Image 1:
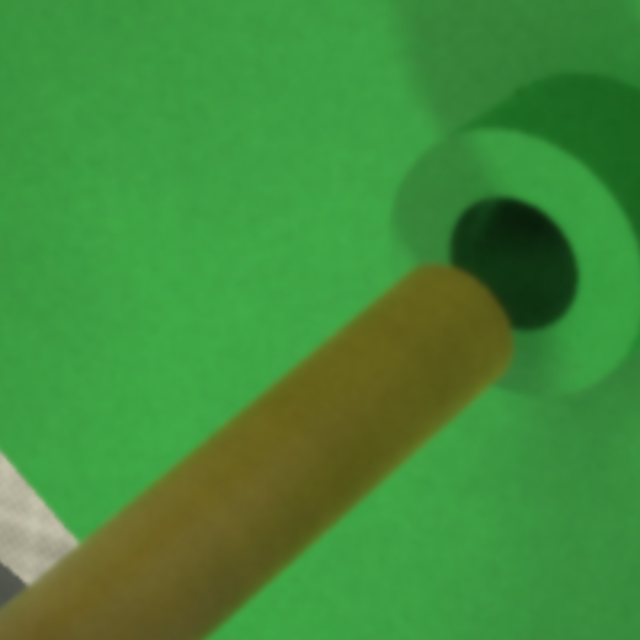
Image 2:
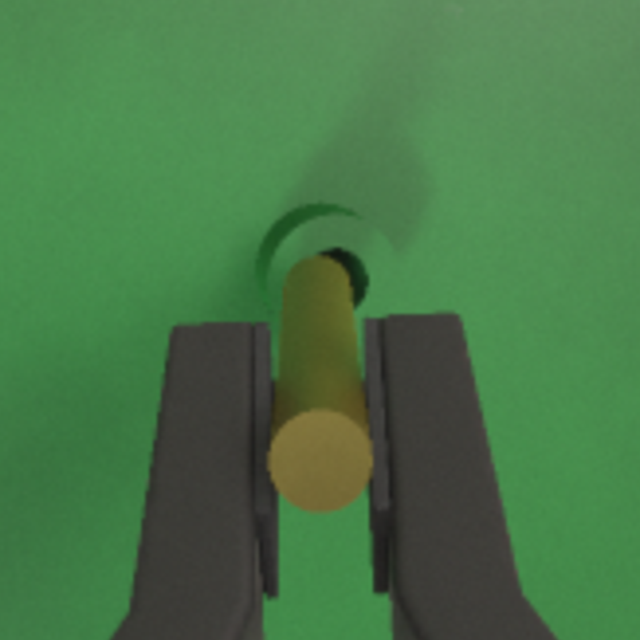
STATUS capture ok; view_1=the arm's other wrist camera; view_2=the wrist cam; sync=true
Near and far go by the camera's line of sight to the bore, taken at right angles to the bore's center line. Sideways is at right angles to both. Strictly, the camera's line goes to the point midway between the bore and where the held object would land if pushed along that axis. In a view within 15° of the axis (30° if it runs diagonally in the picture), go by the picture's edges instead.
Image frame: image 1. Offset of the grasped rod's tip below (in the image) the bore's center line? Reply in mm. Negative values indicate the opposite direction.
0.7
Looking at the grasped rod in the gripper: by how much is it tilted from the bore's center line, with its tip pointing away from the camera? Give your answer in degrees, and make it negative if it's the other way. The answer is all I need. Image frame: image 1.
-9
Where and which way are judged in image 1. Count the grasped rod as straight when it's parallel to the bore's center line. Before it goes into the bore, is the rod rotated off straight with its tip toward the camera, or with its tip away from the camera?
It's rotated with its tip toward the camera.
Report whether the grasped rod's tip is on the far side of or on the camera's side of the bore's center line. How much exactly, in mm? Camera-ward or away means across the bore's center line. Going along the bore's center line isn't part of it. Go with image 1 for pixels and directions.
Far side, 2.3 mm
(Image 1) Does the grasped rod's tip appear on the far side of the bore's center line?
Yes
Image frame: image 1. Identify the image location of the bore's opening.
(513, 263)
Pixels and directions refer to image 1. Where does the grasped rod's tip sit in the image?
(453, 325)
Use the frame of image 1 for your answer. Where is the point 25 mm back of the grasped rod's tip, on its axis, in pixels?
(126, 605)
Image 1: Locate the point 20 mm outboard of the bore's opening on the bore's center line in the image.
(288, 425)
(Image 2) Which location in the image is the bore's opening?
(334, 282)
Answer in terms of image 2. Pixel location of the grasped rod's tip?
(316, 289)
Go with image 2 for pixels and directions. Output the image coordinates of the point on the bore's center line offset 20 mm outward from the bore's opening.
(375, 321)
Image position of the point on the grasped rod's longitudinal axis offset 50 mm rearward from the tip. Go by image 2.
(320, 431)
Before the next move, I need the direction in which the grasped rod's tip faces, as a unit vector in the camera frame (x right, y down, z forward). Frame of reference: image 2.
[-0.02, -0.02, 1.00]
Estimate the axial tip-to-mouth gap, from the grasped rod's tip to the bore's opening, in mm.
3.6 mm
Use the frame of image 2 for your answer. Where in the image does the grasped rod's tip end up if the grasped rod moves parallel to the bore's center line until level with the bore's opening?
(310, 283)
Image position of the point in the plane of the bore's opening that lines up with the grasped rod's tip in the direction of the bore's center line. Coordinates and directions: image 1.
(490, 298)
